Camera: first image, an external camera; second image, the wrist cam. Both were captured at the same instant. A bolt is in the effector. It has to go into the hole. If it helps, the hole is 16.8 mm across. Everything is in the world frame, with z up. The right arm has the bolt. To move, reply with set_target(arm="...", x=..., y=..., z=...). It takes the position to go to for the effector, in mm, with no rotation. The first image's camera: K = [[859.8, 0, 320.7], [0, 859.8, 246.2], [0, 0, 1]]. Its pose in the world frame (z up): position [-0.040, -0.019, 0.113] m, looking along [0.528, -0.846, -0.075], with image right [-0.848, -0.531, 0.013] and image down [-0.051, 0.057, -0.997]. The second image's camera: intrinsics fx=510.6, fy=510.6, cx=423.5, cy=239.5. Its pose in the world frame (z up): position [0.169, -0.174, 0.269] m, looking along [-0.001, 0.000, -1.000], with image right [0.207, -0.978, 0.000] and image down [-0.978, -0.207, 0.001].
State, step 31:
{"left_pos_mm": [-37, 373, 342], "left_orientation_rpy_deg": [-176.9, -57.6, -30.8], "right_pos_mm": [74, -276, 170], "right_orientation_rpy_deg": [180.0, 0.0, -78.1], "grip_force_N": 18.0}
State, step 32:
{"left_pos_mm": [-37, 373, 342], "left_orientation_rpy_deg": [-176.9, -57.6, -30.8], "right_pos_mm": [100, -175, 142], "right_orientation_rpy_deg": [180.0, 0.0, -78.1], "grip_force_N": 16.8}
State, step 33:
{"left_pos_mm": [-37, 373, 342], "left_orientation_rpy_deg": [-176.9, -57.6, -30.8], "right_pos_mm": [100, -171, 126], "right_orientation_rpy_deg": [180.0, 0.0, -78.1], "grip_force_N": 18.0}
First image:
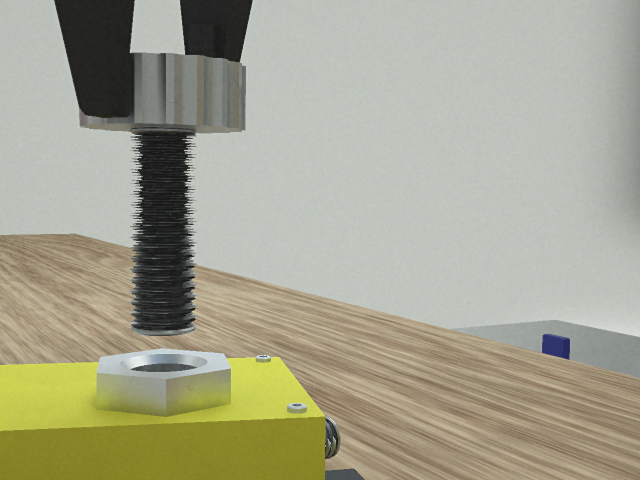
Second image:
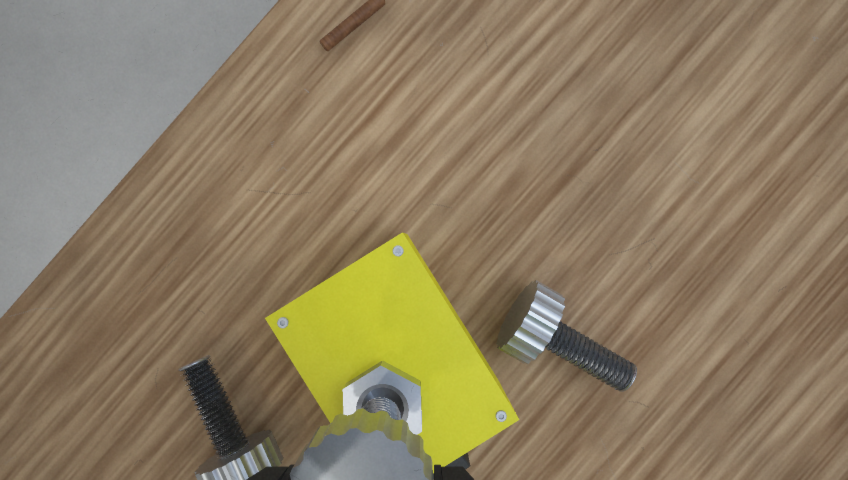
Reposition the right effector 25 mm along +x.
set_target(arm="right", x=125, y=-171, z=126)
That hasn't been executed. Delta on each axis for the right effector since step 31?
[26, 105, -44]
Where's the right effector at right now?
[100, -171, 126]
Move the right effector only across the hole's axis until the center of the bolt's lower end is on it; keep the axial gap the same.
set_target(arm="right", x=100, y=-171, z=126)
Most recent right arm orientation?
[180.0, 0.0, -78.1]
